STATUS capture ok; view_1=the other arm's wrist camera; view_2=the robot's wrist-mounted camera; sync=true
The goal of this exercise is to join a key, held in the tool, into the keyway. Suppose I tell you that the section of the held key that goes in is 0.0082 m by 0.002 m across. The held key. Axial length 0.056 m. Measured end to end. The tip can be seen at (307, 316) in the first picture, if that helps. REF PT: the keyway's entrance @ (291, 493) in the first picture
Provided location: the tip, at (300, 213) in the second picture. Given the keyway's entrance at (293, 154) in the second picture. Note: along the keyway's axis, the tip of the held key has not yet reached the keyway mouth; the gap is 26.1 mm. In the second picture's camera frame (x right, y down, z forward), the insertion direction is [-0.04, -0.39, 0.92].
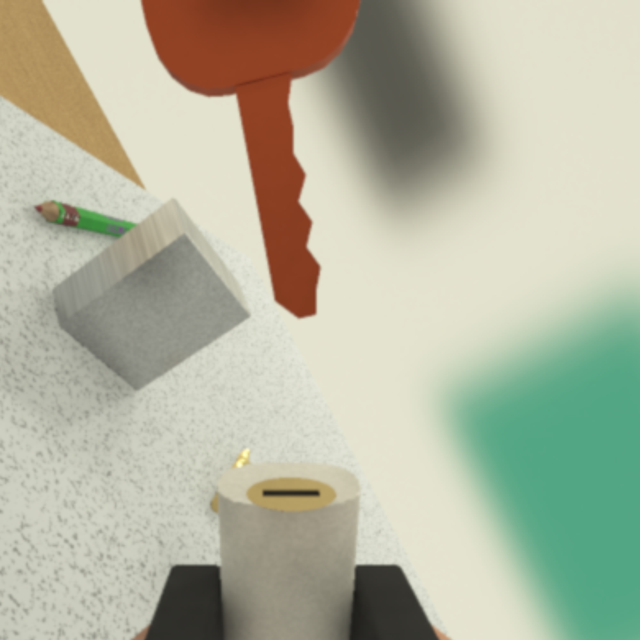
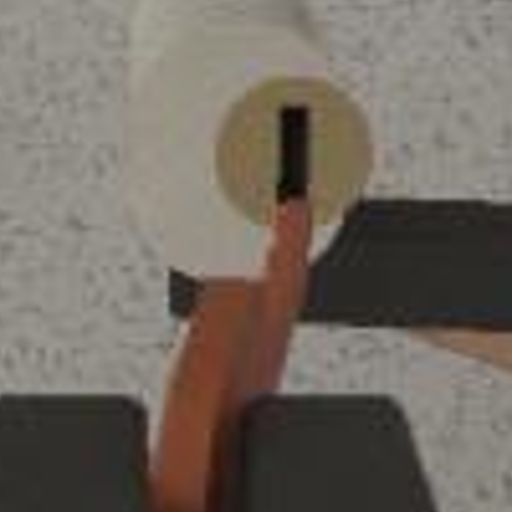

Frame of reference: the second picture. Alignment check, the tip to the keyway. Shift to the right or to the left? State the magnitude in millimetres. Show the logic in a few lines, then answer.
Tip at (300, 213), keyway at (293, 154)
Gap along the axis ≈ 26.1 mm
Pushed straight in, it lands at (278, 134)
Its miss has a component of 15.3 px to the left
Scale that way ≈ 11.19 px/mm
Offset = 15.3 / 11.19 = 1.4 mm
Final answer: right, 1.4 mm
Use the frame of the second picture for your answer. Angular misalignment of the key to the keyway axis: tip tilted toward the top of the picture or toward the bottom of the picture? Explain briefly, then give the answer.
Tip at (300, 213)
30 mm back along its center line: (242, 419)
If it were straight, that would be at (335, 338)
The difference has a component of 86.1 px toward the bottom of the picture
At about 14.39 px/mm, that's 86.1 / 14.39 = 6.0 mm
Its tail end leans asin(6.0 / 30) = 12° that way, so its tip points toward the top of the picture
Final answer: up
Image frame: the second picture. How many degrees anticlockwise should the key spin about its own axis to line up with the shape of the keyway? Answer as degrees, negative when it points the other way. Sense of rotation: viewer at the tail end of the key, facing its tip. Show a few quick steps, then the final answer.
Across its tip, its midline runs from (288, 212) to (313, 214)
Matched to the keyway, that would run from (288, 212) to (313, 214)
So it's rolled about 0°
Final answer: 0
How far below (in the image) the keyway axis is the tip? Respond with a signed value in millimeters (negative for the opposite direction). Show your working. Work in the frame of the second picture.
Tip at (300, 213), keyway at (293, 154)
Gap along the axis ≈ 26.1 mm
Pushed straight in, it lands at (278, 134)
Its miss has a component of 20.6 px toward the top of the picture
Scale that way ≈ 11.04 px/mm
Offset = 20.6 / 11.04 = 1.9 mm
Final answer: -1.9
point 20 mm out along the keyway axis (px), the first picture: (293, 363)
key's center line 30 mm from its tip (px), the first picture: (264, 69)
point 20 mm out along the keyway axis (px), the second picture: (311, 215)
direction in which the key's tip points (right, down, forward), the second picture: [0.16, -0.56, 0.81]
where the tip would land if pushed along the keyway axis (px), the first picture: (302, 490)
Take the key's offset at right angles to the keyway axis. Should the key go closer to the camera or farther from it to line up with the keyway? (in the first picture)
Closer
